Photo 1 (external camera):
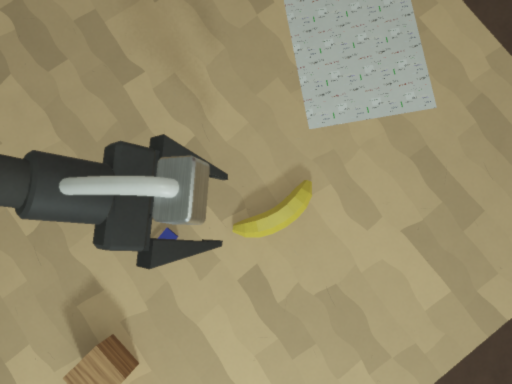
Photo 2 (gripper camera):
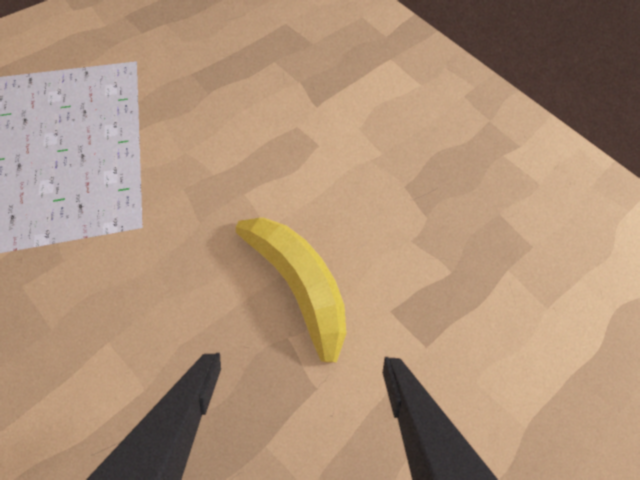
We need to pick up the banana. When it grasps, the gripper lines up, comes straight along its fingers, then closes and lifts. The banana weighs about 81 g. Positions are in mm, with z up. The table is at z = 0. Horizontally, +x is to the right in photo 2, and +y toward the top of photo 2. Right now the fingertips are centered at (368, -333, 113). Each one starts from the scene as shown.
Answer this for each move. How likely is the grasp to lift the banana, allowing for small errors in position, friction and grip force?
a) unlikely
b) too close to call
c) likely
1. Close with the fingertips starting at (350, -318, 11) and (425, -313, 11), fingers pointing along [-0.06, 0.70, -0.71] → a
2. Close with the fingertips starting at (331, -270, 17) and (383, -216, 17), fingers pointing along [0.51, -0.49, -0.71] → c
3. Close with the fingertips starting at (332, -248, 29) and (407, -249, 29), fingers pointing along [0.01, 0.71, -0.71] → a
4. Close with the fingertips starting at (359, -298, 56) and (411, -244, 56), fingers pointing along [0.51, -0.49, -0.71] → a
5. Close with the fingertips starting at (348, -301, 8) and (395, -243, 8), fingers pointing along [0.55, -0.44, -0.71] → c
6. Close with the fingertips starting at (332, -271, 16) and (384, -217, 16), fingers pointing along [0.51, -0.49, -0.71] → c
